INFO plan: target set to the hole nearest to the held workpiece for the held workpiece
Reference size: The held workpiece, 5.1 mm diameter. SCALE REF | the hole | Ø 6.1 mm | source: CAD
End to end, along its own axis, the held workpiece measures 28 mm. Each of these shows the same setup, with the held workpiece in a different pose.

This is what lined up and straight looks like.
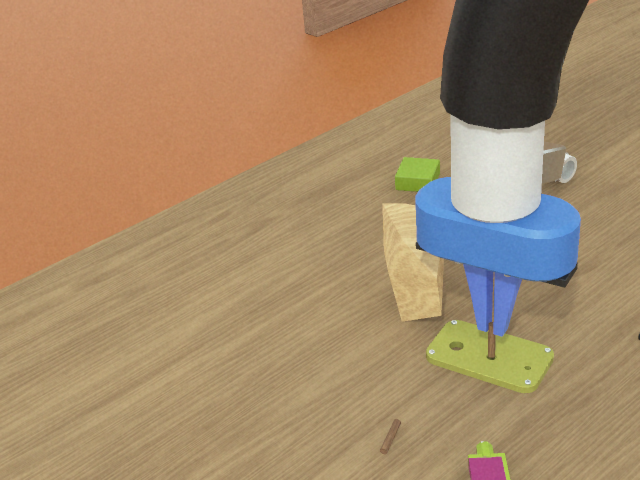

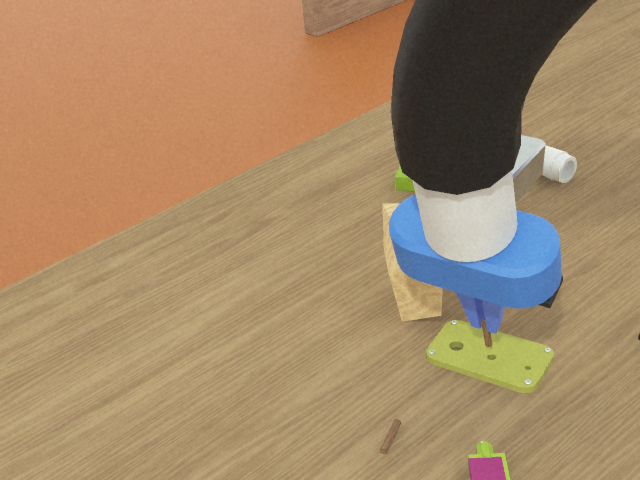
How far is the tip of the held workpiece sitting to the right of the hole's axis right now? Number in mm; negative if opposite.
-2.0
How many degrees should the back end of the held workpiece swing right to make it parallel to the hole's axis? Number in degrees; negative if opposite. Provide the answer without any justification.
6
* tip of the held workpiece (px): (488, 344)
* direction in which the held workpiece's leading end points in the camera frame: [0.23, 0.63, 0.74]

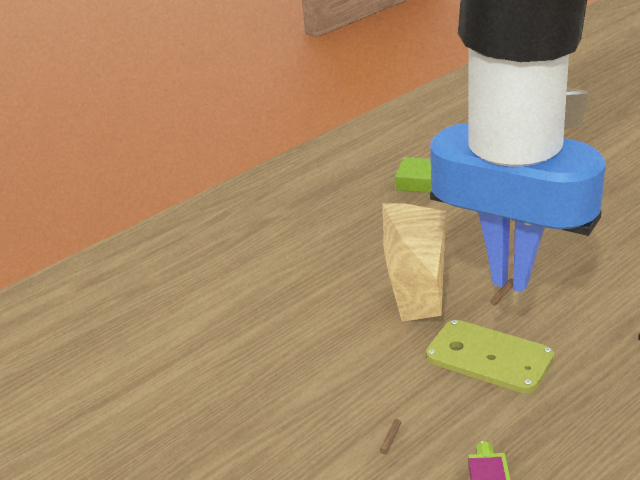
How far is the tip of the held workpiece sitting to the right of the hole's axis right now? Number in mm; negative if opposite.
0.6
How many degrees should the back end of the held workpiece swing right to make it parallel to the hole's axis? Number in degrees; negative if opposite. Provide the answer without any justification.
-24
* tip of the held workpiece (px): (493, 302)
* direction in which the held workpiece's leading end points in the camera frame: [-0.28, 0.53, 0.80]

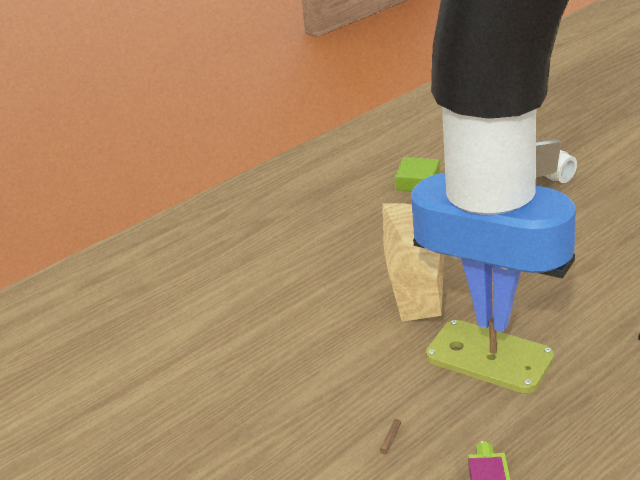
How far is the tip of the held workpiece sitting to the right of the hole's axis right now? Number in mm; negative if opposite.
1.2
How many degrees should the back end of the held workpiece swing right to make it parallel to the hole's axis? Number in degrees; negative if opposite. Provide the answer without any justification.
2
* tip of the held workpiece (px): (493, 351)
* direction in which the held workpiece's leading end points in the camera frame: [0.13, 0.83, 0.55]

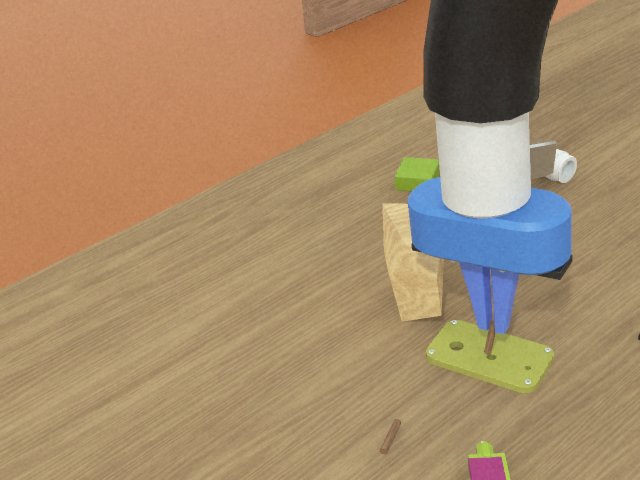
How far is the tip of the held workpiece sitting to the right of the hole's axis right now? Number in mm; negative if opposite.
-2.6
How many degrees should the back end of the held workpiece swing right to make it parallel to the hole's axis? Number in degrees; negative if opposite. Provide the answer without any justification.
-8
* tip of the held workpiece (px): (487, 352)
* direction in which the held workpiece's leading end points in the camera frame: [-0.04, 0.79, 0.61]
